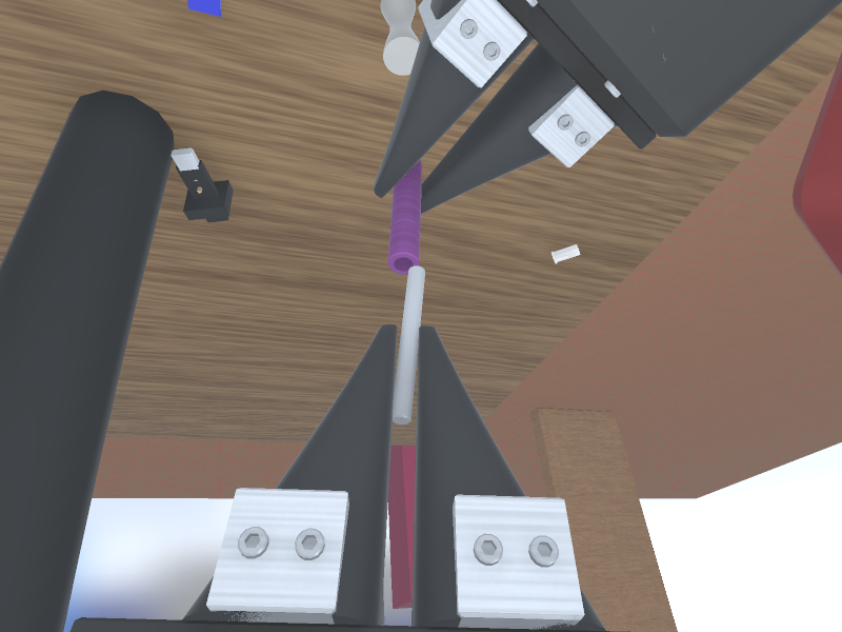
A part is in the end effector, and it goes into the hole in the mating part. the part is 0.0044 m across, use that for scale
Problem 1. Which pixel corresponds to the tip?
(417, 270)

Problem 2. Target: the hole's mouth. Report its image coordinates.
(403, 264)

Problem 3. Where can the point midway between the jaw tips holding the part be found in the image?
(408, 330)

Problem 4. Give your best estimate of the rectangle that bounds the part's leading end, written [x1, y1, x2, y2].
[408, 264, 425, 276]

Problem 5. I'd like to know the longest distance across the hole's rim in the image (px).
20 px

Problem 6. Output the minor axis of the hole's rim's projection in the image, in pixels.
14 px

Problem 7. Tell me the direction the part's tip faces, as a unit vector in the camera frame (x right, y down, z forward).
[0.08, -0.79, 0.61]

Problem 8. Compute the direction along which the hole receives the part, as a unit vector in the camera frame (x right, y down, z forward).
[0.02, -0.79, 0.62]

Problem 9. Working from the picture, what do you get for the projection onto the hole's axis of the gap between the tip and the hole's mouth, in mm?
11 mm

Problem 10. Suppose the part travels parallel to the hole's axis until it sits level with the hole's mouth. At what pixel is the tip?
(417, 240)

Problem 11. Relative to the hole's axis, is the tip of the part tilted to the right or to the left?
Right

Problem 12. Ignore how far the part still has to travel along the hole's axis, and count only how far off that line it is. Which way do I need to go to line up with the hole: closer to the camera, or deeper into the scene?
Deeper into the scene.
